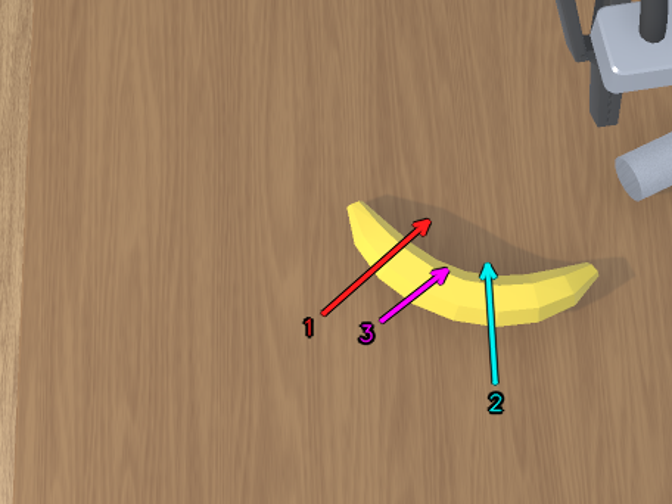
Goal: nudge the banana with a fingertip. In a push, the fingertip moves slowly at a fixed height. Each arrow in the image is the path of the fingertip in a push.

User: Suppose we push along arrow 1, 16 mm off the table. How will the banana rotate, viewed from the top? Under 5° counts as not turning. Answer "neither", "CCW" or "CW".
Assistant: CW
